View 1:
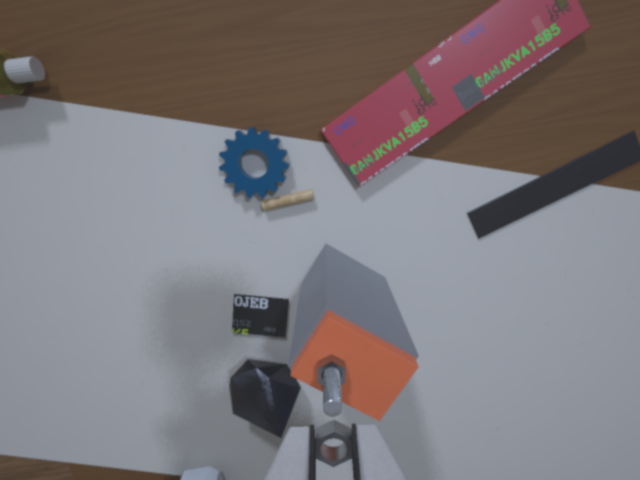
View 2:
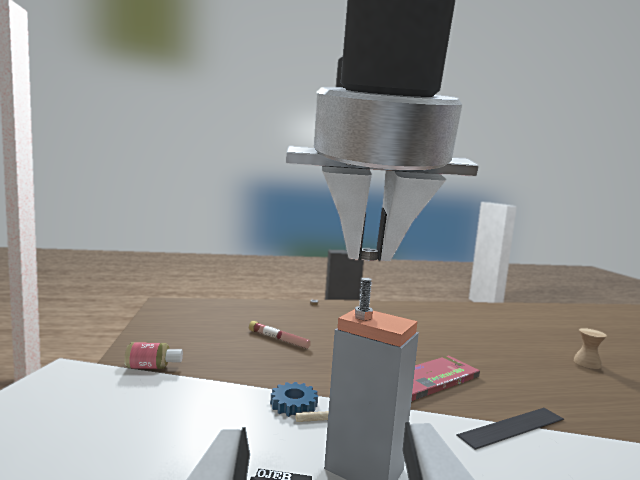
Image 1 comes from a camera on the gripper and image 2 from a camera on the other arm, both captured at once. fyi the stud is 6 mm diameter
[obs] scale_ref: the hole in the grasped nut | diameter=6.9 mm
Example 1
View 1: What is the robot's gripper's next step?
It's lined up and straight, so guide it straight on.
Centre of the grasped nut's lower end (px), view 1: (333, 436)
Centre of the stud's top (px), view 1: (332, 408)
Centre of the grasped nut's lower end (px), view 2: (368, 259)
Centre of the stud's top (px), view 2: (366, 278)
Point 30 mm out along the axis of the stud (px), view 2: (371, 226)
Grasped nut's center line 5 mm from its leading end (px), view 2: (369, 250)
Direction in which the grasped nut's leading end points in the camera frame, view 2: [-0.07, 0.99, 0.16]
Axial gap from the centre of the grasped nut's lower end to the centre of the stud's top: 1.15 cm
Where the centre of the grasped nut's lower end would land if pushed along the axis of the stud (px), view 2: (366, 278)
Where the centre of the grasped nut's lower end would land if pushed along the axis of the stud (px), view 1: (332, 408)

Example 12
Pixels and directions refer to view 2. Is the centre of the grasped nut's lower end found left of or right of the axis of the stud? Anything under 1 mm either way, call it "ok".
ok
